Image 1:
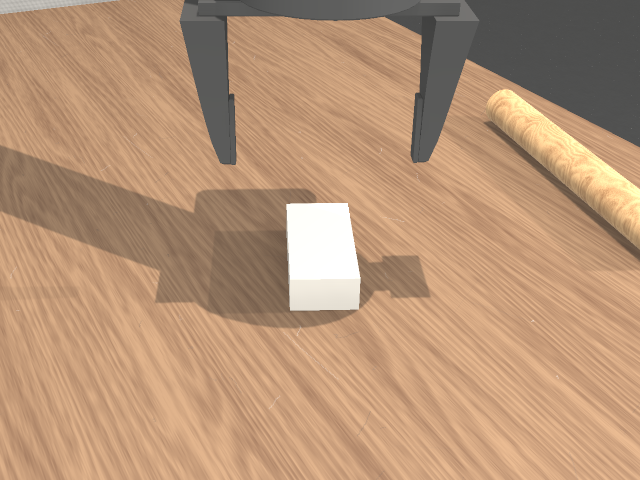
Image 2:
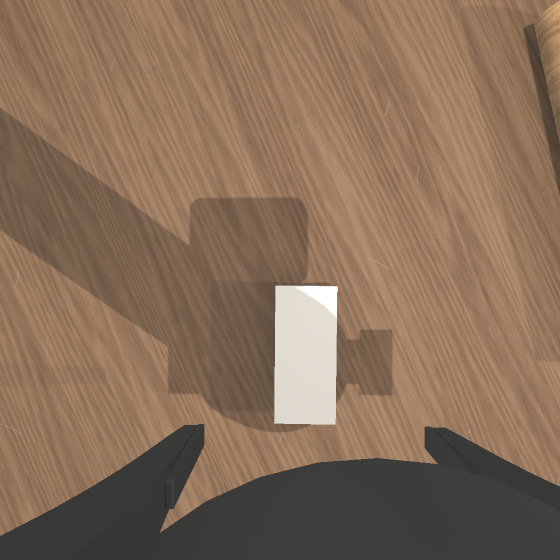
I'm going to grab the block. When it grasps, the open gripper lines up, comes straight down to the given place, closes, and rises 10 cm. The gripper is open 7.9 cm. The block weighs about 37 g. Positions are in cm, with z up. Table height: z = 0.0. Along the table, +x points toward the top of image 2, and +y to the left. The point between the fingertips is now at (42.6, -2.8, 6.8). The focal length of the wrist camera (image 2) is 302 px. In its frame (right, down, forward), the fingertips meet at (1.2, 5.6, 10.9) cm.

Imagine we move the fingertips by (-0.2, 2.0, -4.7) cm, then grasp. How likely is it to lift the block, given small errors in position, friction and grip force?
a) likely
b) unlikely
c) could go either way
b

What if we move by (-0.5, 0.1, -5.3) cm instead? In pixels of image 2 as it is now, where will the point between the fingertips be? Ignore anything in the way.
(302, 393)

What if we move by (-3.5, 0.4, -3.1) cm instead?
(298, 474)
